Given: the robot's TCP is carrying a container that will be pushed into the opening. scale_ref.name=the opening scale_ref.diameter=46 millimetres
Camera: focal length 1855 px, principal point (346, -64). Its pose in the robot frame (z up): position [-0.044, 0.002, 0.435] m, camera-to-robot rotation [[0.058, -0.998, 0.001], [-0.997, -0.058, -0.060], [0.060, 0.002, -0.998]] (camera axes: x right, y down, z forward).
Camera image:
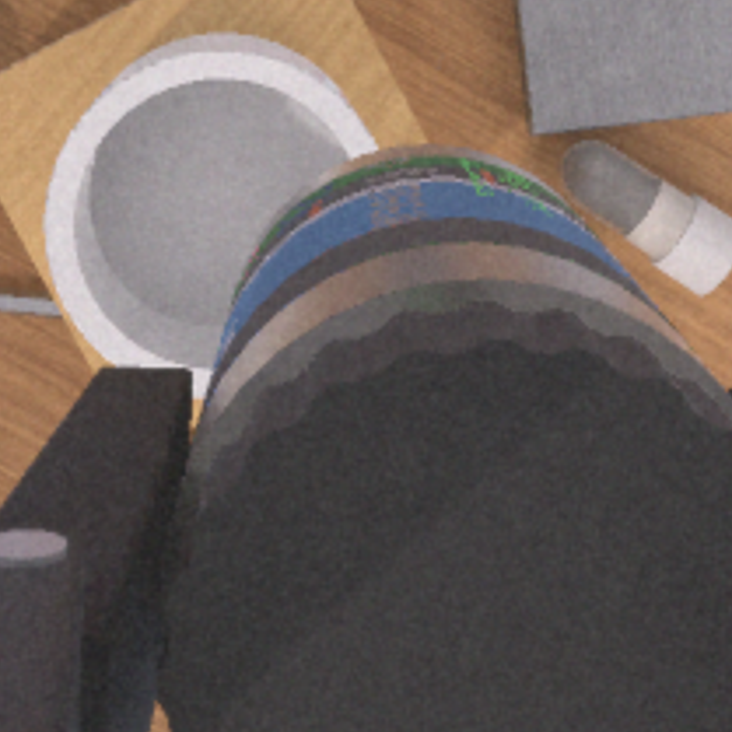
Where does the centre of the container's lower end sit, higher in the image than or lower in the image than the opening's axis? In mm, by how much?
0.2 mm higher

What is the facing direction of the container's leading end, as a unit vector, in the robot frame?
[0.01, -0.05, -1.00]

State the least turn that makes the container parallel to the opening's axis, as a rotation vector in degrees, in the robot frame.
[3, 0, 0]

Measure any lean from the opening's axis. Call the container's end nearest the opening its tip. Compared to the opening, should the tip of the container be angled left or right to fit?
Left.

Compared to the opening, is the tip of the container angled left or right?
Right.

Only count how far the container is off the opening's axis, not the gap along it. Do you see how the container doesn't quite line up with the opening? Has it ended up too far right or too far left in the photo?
It's ended up too far right.

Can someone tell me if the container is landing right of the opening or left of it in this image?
It's landing right of it.
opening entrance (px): (220, 224)
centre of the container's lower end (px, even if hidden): (425, 338)
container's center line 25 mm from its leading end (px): (437, 394)
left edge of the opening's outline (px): (73, 225)
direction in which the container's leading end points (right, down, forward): [-0.01, 0.00, 1.00]
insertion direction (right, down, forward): [-0.06, 0.00, 1.00]
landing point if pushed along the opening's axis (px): (370, 221)
